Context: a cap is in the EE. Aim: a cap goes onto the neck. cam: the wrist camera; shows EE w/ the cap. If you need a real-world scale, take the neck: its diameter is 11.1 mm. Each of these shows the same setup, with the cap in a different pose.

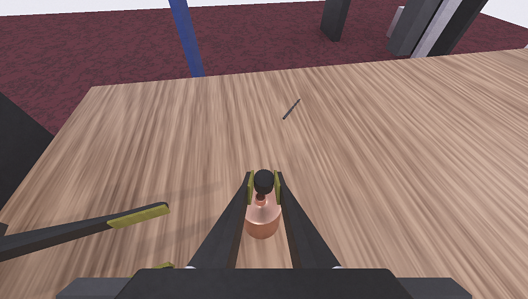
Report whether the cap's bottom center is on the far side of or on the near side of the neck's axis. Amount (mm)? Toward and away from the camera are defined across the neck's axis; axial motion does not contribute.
Near side, 4.5 mm
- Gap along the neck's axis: 28.2 mm

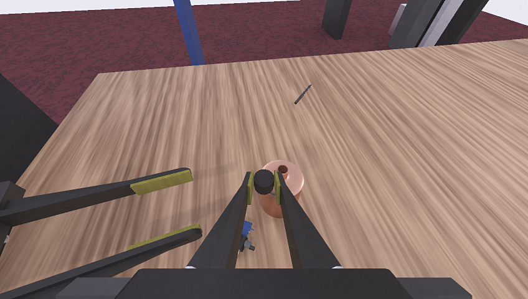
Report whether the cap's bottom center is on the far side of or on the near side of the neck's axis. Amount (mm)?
Near side, 22.3 mm
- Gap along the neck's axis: 5.9 mm

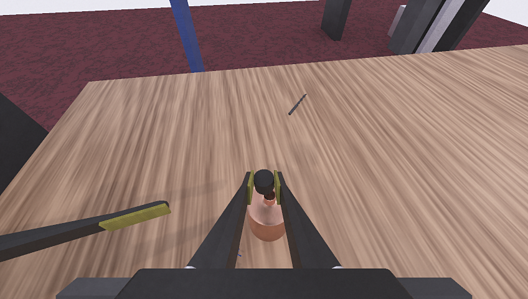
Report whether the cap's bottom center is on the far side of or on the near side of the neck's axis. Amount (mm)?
Far side, 1.8 mm
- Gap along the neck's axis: 12.2 mm

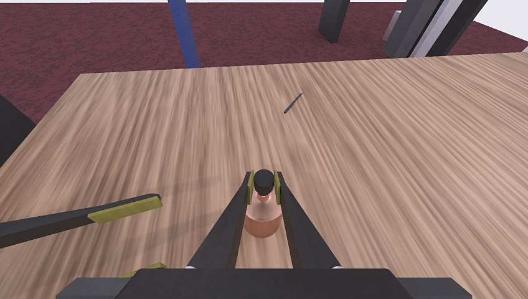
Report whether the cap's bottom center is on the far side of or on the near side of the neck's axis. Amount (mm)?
Near side, 0.8 mm
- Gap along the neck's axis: 9.9 mm

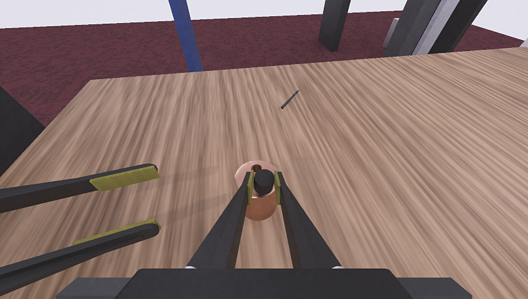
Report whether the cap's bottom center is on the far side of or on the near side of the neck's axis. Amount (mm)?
Near side, 20.7 mm
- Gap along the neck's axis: 2.5 mm

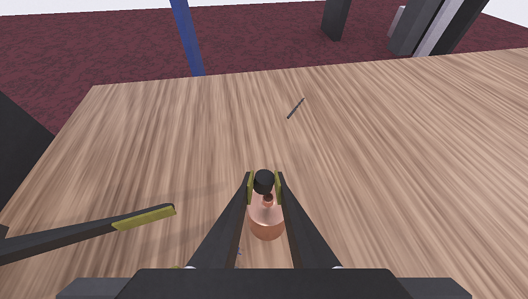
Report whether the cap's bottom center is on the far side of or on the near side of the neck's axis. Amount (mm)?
Near side, 2.7 mm
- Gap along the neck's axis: 24.6 mm

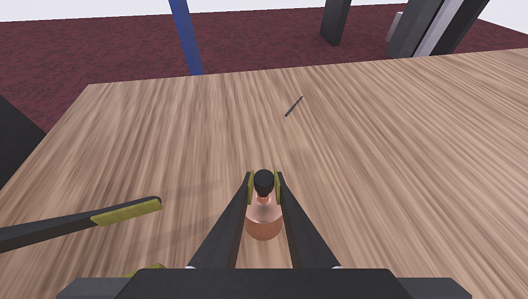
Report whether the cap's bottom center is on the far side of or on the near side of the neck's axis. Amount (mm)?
Near side, 0.6 mm
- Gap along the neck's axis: 11.8 mm

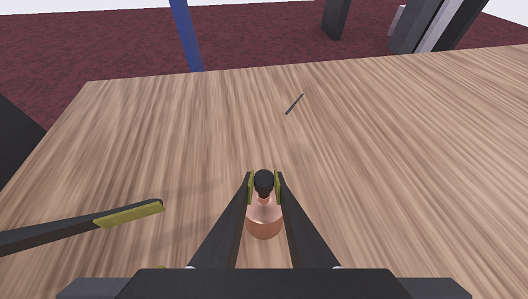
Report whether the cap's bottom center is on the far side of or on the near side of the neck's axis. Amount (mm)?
0.0 mm
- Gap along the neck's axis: 13.1 mm
